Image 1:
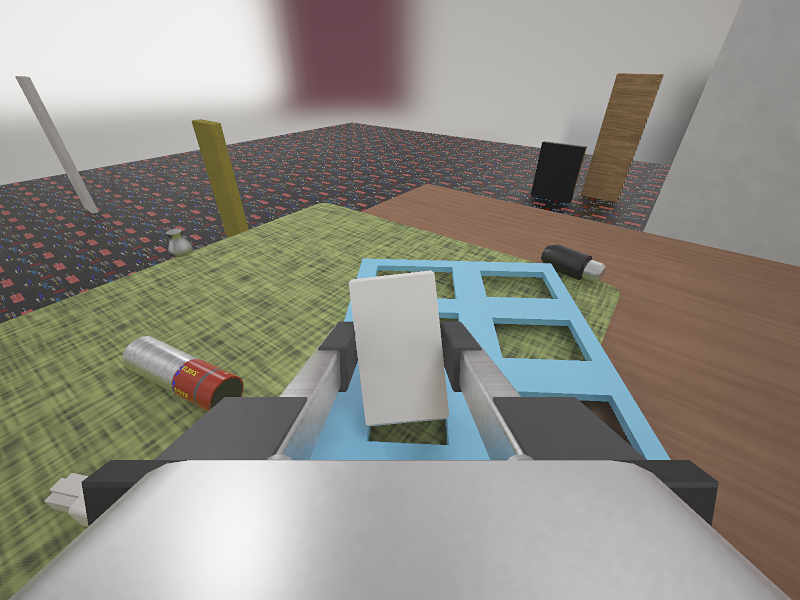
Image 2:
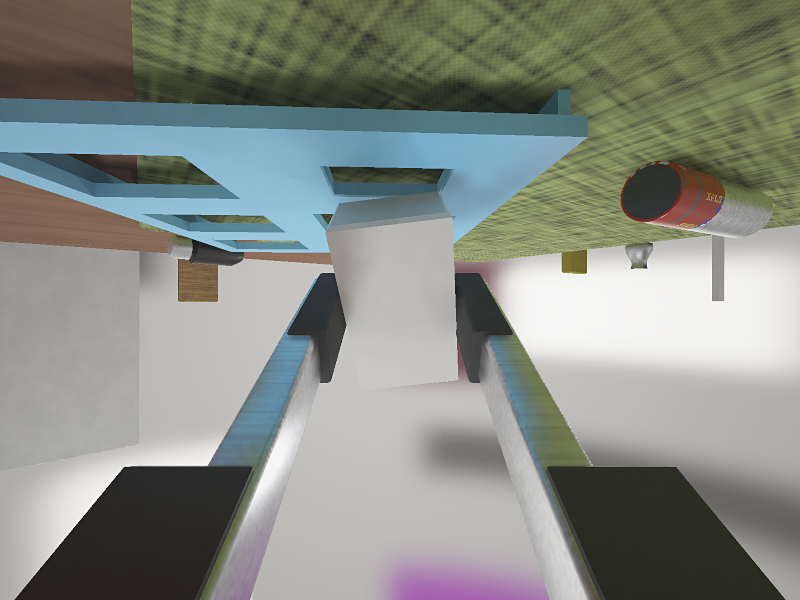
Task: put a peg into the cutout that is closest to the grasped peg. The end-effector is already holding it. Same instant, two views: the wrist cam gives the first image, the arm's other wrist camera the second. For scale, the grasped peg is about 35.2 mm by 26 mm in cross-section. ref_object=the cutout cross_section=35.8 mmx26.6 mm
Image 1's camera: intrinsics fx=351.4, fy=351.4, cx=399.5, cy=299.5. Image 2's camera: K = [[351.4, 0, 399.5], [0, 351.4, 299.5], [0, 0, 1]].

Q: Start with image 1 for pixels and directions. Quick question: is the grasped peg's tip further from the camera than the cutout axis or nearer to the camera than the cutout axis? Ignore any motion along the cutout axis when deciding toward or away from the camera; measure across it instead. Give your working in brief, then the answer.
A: Image 1: leading end at [408, 411], cutout at [408, 417]
Image 2: leading end at [387, 207], cutout at [386, 184]
Let g be the gap along the axis, d the offset away from image 1's camera, and s the offset to the right in image 1
s ≈ -0.3 mm
In image 1 it looks 2.3 mm out along the axis: 0.6 g + 0.8 d = 2.3
In image 2 it looks 6.6 mm out along the axis: 0.95 g + 0.32 d = 6.6
Solving: g = 8.0 mm, d = -3.1 mm
So: Nearer
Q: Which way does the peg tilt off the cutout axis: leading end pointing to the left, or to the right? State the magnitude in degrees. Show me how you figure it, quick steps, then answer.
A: Leading end at [408, 411]
50 mm back along its center line: [395, 302]
If it were straight, that would be at [409, 326]
The difference has a component of 15.9 px to the left
At about 2.44 px/mm, that's 15.9 / 2.44 = 6.5 mm
Its rear end leans asin(6.5 / 50) = 7° that way, so its leading end points to the right
So: 7° right
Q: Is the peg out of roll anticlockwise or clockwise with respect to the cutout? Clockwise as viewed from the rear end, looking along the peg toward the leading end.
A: Anticlockwise
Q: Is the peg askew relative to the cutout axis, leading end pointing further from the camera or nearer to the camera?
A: Nearer
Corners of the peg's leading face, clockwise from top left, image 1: [375, 405], [441, 399], [446, 418], [369, 426]
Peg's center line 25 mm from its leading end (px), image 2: [397, 279]
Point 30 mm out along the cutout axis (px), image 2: [386, 280]
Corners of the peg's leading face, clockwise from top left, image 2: [339, 203], [436, 191], [447, 212], [329, 226]
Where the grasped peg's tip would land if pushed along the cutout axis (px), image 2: [387, 181]
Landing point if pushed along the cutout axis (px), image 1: [407, 422]
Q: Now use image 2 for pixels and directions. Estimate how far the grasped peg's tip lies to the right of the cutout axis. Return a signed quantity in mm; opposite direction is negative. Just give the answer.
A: 0.3
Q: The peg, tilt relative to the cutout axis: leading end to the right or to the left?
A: Left
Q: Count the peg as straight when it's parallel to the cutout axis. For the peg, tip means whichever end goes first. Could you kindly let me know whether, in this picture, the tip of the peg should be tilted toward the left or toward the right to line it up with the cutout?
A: The tip should be tilted toward the right.
